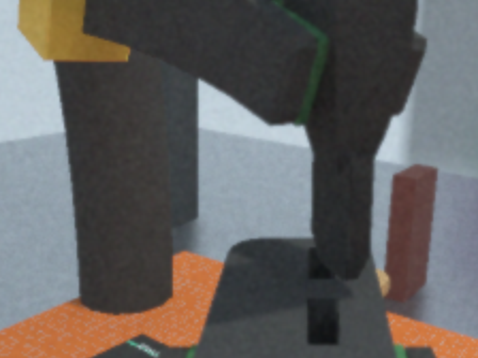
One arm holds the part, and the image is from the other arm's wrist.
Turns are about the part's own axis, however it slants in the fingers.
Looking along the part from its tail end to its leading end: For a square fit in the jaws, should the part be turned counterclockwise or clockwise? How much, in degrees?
15° counterclockwise

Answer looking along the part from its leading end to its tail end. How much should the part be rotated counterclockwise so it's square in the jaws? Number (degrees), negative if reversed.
-15

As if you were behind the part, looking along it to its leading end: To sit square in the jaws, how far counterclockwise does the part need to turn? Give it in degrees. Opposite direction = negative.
15

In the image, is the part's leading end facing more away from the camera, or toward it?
Away

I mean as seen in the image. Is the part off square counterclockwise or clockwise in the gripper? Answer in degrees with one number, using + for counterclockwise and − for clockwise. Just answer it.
-15
